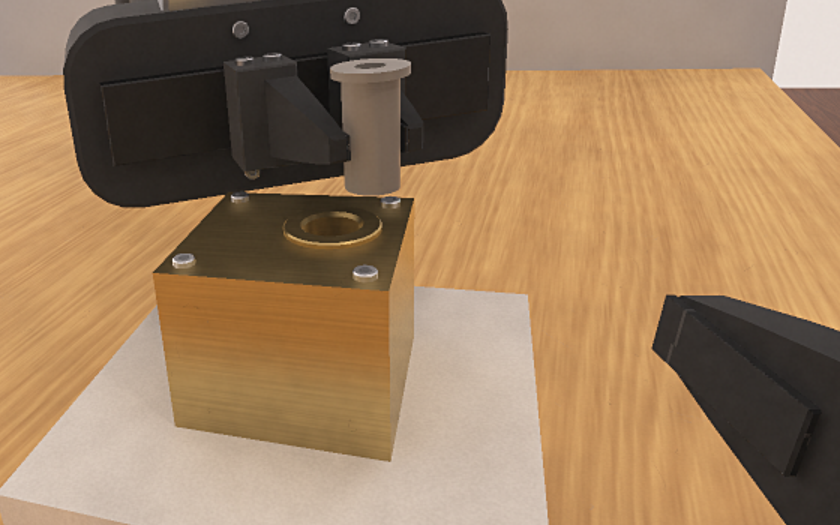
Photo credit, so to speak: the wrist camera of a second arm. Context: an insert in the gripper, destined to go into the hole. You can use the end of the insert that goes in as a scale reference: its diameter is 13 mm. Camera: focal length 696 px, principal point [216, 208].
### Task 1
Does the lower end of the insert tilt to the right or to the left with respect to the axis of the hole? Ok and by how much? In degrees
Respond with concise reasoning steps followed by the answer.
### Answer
Lower end at [372, 186]
20 mm back along its center line: [370, 103]
If it were straight, that would be at [370, 103]
The difference has a component of 0.0 px to the right
At about 4.51 px/mm, that's 0.0 / 4.51 = 0.0 mm
Its tail end leans asin(0.0 / 20) = 0° that way
Final answer: 0°
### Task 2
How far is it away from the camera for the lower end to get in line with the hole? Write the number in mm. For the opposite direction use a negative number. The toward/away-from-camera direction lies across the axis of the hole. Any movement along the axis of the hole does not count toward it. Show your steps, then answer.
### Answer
Lower end at [372, 186], hole at [331, 223]
Gap along the axis ≈ 8.6 mm
Pushed straight in, it lands at [373, 219]
Its miss has a component of 2.7 px further from the camera
Scale that way ≈ 1.6 px/mm
Offset = 2.7 / 1.6 = 1.7 mm
Final answer: -1.7
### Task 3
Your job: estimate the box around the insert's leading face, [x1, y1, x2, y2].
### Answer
[344, 177, 400, 195]
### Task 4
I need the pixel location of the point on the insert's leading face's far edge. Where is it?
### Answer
[371, 177]
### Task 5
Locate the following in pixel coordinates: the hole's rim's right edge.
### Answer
[359, 222]
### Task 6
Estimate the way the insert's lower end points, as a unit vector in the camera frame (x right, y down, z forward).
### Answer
[0.10, 0.93, 0.36]
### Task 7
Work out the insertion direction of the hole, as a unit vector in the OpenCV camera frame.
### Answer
[0.10, 0.93, 0.36]
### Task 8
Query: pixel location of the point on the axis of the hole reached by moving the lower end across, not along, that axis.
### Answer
[330, 190]
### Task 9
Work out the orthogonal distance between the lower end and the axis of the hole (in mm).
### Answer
10.0
